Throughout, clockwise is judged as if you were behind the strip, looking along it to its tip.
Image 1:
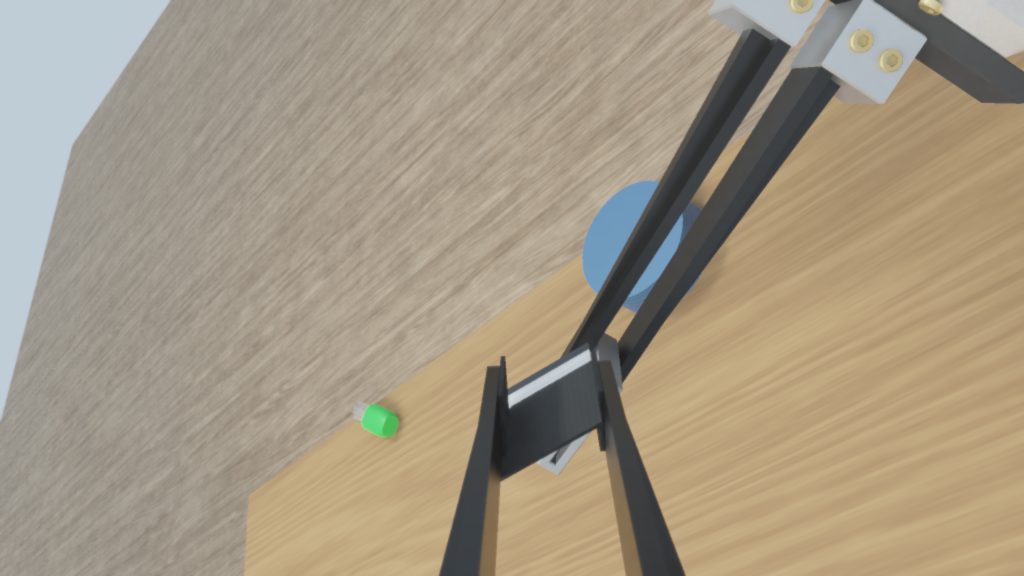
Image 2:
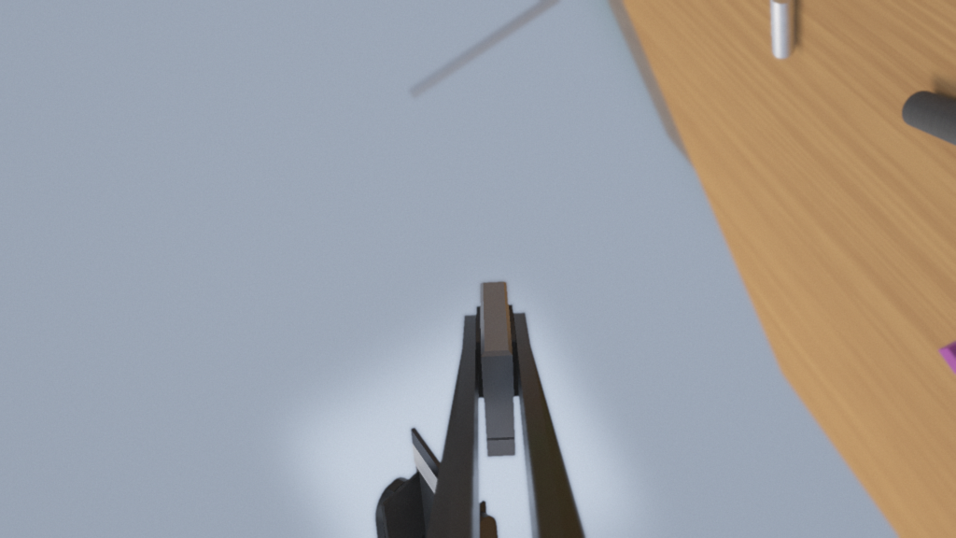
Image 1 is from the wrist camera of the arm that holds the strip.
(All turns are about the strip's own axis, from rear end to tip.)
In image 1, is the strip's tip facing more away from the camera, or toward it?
Away
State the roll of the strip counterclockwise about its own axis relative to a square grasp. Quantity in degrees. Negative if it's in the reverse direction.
29
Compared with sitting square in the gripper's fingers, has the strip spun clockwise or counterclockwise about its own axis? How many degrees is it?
Counterclockwise, 29 deg
